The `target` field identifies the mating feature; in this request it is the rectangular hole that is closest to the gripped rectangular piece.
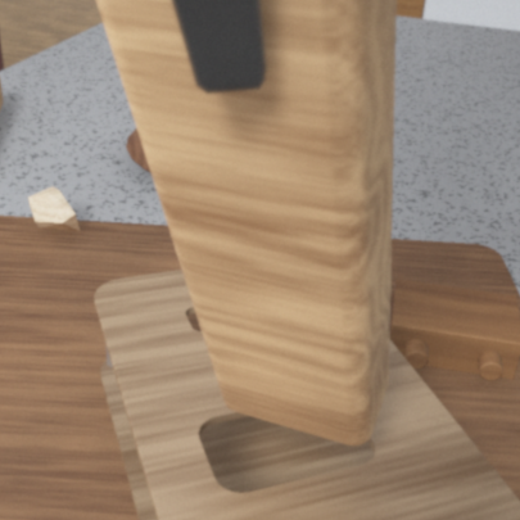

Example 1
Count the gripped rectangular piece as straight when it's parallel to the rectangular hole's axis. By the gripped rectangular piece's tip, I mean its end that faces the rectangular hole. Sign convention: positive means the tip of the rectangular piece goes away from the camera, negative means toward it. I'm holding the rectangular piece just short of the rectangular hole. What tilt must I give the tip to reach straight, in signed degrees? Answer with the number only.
-19
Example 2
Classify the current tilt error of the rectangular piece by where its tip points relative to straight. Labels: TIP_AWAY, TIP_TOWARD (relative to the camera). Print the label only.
TIP_AWAY
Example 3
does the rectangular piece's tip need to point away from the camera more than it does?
no
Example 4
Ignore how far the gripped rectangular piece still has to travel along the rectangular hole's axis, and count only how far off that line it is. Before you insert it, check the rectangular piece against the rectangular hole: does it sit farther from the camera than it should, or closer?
Farther
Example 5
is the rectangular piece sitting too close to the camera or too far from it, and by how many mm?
too far from the camera, 2 mm
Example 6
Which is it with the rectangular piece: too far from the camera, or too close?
Too far from the camera, 2 mm.
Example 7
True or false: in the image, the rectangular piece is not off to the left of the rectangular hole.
True
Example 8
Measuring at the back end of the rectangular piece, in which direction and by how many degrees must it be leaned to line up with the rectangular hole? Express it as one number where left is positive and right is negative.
-8°
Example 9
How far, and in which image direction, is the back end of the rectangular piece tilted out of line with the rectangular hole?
8° to the left
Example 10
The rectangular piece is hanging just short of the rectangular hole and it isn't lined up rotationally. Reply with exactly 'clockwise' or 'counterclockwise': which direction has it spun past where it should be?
clockwise
